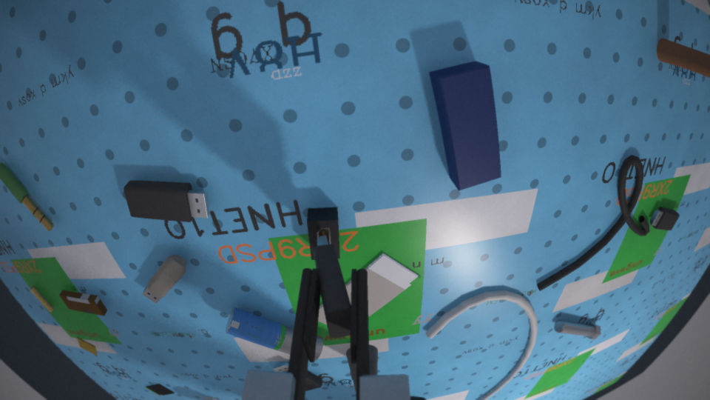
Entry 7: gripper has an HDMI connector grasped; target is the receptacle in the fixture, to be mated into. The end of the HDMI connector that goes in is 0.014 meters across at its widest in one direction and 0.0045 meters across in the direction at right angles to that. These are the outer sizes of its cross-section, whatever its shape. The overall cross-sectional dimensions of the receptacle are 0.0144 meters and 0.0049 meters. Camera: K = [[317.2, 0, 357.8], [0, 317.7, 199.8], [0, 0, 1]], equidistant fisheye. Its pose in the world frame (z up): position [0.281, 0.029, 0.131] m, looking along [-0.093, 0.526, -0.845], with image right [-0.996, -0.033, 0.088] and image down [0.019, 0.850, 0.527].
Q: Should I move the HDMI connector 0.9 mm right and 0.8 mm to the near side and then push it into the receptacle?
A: Not yet. Tilt the HDMI connector's back end 8.4 degrees left, pivoting on its tip. Then make that move, and slide it straight in.
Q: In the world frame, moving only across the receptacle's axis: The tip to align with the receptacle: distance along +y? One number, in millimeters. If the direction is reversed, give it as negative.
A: -0.8
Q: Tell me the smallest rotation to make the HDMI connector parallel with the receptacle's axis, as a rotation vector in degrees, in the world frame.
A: [1, 8, 0]
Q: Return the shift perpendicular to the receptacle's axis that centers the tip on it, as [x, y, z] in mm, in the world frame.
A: [-0.9, -0.8, 0.0]
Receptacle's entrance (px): [324, 241]
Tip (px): [322, 246]
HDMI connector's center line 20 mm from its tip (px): [329, 276]
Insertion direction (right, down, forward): [-0.09, -0.53, 0.85]
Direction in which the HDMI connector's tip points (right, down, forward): [-0.23, -0.54, 0.81]
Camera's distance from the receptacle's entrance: 15.5 cm
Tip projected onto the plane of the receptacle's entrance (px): [322, 242]
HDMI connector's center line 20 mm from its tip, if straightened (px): [322, 276]
